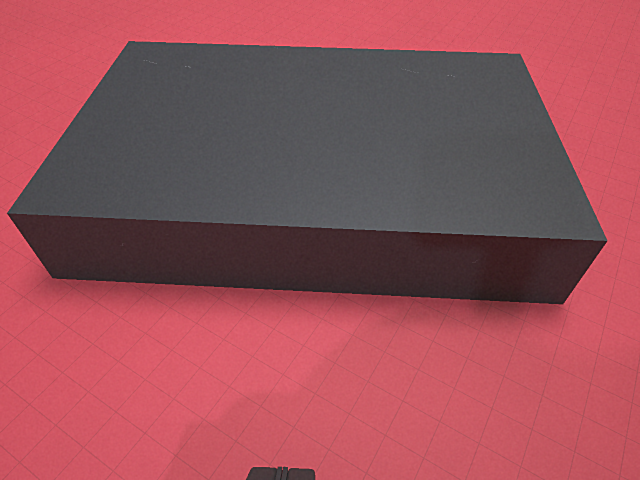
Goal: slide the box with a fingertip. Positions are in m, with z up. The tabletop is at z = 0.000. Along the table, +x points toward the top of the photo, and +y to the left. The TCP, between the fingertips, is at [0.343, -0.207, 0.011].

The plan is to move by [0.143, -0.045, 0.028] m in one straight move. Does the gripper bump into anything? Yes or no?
Yes
